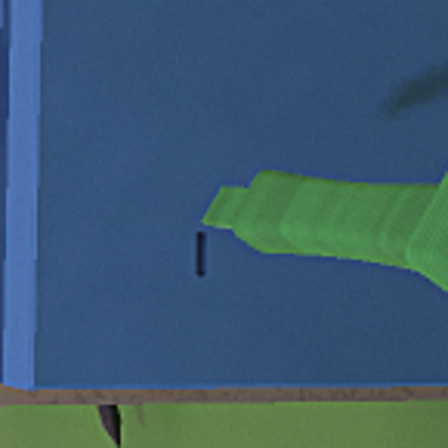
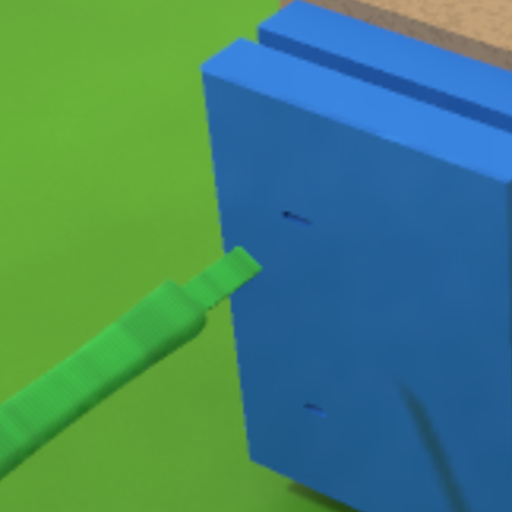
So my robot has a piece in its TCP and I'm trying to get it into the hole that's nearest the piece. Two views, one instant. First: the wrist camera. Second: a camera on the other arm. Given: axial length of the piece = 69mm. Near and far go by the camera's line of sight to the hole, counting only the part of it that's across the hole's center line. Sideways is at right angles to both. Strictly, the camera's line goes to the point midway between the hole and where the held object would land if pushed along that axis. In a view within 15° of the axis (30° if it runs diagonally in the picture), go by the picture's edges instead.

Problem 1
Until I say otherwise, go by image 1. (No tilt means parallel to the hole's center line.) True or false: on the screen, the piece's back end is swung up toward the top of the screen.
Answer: False
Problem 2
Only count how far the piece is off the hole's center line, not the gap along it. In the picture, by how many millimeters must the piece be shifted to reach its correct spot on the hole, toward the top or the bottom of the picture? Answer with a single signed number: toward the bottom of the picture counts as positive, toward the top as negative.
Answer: +4.0 mm
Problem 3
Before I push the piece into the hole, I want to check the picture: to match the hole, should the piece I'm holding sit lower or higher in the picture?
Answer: lower
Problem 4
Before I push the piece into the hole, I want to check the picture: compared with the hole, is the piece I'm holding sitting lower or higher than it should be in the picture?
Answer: higher
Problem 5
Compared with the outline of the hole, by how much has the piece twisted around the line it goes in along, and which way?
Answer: Clockwise, 31°.
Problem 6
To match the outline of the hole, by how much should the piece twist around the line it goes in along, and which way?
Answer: Anticlockwise, 31°.
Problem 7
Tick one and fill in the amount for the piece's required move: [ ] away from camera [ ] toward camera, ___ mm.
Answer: Away from camera, 4.1 mm
